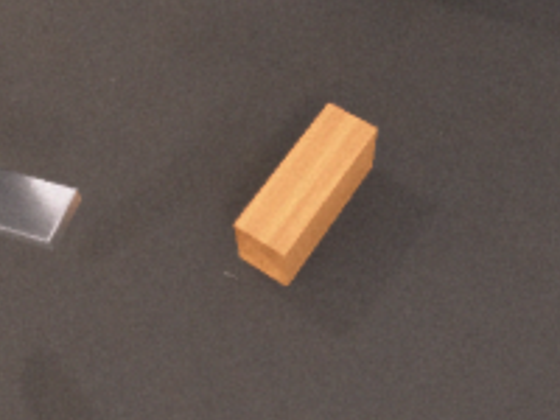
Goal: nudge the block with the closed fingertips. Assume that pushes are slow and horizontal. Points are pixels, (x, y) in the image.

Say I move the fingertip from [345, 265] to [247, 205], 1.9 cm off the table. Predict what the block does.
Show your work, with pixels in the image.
In the image, it goes mostly left.
The center of mass is at [308, 193]. Projected to the push's height, it's at [308, 188].
The push's line passes below the center of mass.
Pushing left, below the center of mass, turns it clockwise.
Answer: It slides, and turns clockwise by about 50° (seen from above).
